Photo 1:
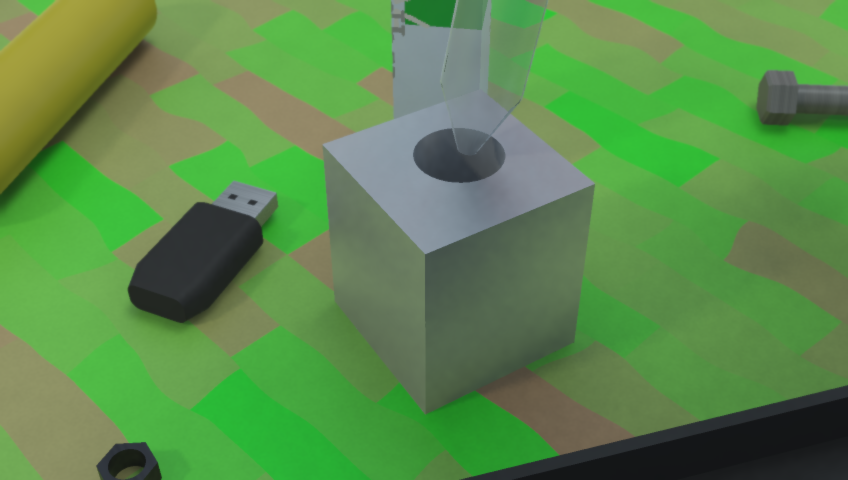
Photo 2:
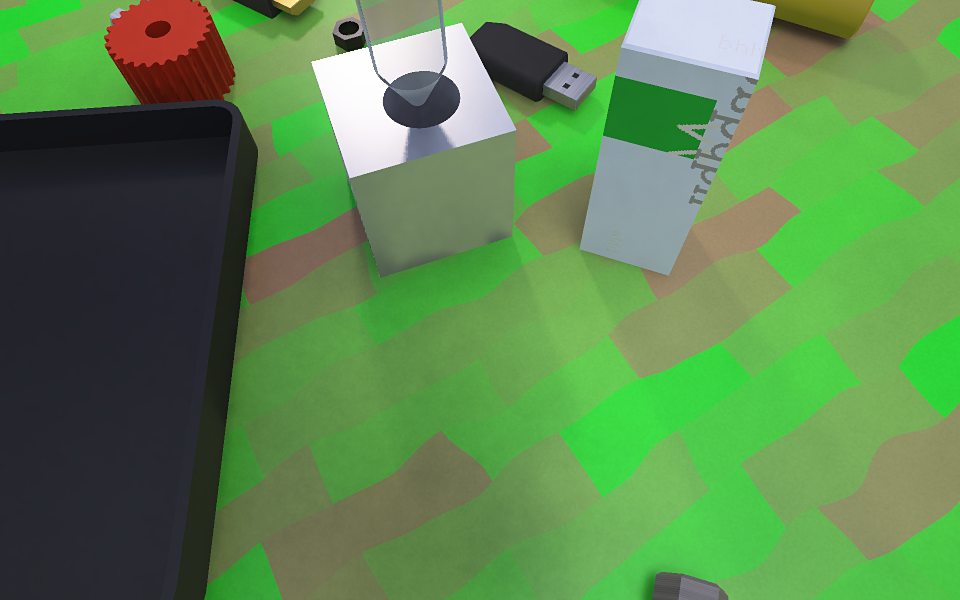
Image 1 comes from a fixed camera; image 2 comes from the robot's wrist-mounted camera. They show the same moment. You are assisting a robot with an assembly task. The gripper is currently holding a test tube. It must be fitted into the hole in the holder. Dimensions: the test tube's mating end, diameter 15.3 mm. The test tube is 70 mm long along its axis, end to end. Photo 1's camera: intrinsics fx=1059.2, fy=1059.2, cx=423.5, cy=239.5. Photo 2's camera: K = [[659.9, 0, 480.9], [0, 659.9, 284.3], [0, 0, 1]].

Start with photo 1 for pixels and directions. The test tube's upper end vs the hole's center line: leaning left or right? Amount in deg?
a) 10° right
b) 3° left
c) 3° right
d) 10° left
a
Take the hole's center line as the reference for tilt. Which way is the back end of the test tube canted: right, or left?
It's canted right.
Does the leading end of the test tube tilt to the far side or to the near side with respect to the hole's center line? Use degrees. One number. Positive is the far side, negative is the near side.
-3
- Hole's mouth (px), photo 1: (459, 154)
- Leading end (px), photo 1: (467, 149)
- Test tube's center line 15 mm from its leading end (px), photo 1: (483, 81)
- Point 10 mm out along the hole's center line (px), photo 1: (460, 110)
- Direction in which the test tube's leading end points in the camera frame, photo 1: [-0.17, 0.77, 0.62]
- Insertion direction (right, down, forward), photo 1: [0.00, 0.76, 0.66]
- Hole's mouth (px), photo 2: (421, 98)
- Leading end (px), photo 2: (417, 98)
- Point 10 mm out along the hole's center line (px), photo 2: (416, 64)
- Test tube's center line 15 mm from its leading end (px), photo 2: (409, 54)
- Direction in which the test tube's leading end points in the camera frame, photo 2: [0.02, 0.33, 0.94]
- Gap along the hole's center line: 1.4 mm
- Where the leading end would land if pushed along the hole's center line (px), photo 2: (418, 103)
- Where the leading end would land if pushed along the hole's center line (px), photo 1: (466, 155)
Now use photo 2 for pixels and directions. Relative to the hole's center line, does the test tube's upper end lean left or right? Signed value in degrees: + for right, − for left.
-1
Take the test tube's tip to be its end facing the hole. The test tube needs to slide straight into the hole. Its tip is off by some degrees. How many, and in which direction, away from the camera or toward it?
10 degrees, away from the camera.
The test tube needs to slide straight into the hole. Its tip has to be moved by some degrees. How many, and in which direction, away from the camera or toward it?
10 degrees, toward the camera.
